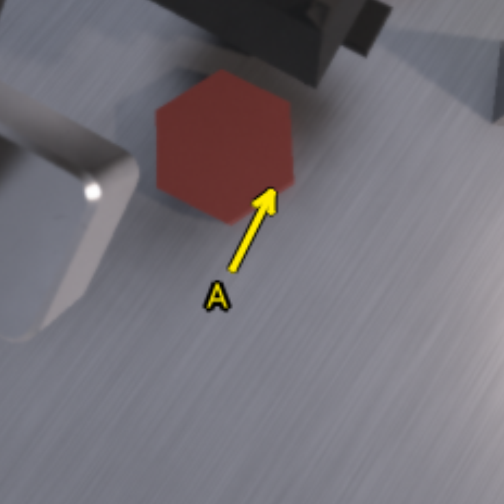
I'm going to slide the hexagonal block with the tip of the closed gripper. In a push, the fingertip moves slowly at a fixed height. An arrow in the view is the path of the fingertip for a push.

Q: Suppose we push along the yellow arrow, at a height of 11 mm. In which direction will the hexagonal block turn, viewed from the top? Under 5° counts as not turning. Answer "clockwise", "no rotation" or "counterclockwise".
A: counterclockwise
